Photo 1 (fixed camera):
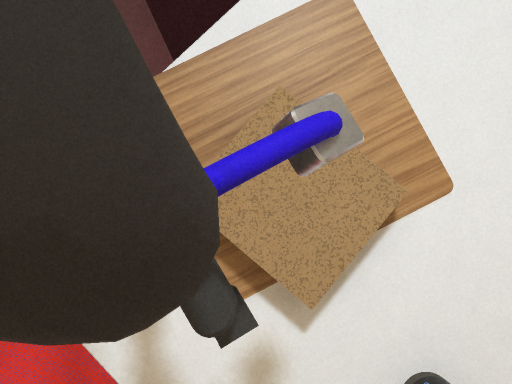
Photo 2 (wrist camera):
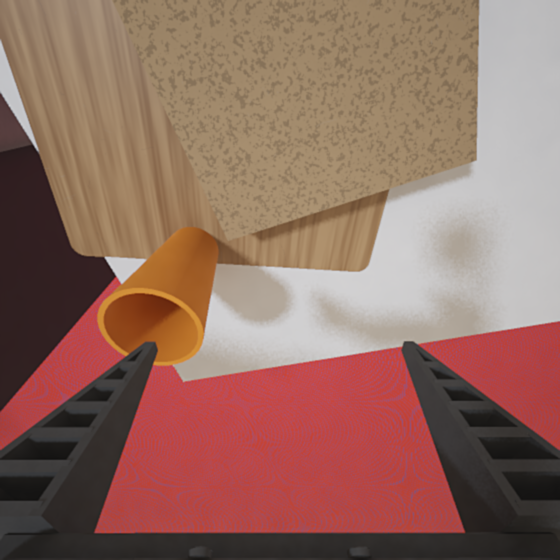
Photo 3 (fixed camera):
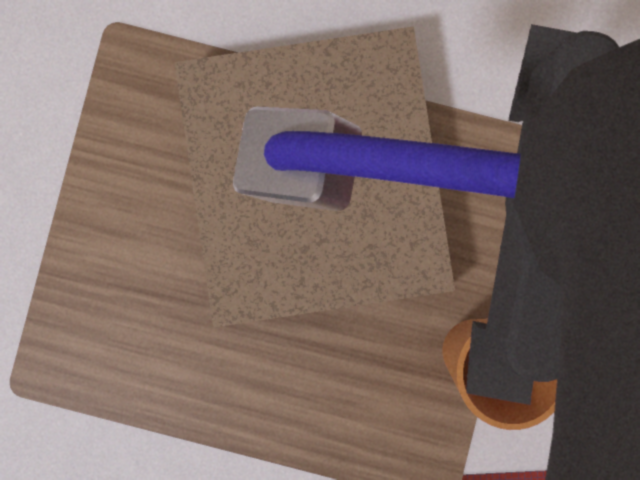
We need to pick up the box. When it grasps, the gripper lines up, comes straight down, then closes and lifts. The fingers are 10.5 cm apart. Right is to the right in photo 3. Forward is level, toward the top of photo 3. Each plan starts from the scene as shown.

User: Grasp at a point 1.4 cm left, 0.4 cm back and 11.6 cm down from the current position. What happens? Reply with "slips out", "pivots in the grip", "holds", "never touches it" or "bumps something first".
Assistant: never touches it

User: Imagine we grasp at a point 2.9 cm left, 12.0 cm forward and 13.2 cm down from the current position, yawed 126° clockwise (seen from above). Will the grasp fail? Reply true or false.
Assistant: true
